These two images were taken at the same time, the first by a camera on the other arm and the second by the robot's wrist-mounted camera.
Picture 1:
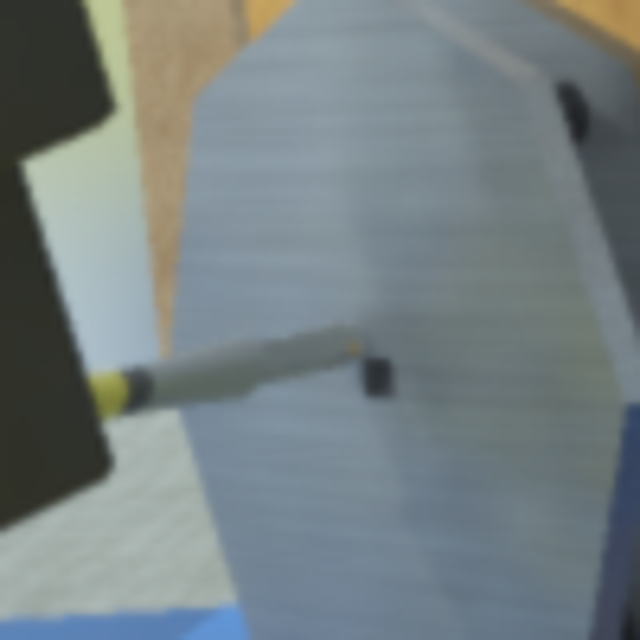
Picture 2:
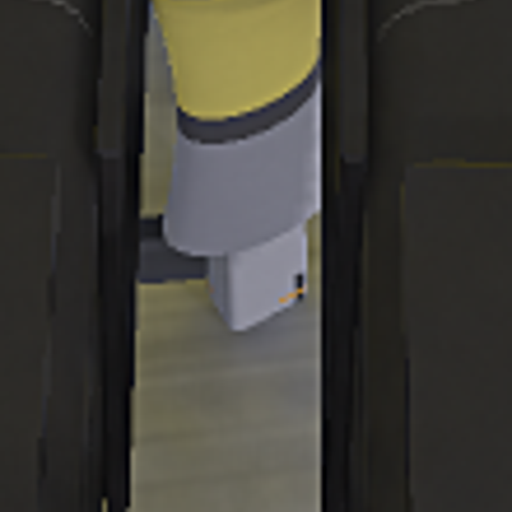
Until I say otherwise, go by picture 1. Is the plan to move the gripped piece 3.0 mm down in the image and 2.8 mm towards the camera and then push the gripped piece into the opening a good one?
No. Swing the gripped piece's tail end 3 deg up in the image, pivoting on its tip. Turn it 21 deg clockwise, as seen from its tail end. Then make that move, and slide it straight in.
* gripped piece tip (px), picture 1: (349, 343)
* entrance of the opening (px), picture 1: (378, 379)
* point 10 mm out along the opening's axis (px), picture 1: (265, 398)
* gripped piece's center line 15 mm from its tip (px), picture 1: (182, 380)
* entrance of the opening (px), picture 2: (179, 246)
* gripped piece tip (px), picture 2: (257, 291)
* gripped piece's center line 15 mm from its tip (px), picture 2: (251, 143)
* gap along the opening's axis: 0.2 mm
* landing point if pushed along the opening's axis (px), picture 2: (257, 293)
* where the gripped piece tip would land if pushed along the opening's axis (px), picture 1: (352, 342)
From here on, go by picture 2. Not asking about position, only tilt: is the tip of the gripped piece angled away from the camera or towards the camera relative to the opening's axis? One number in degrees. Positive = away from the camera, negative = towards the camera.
-3
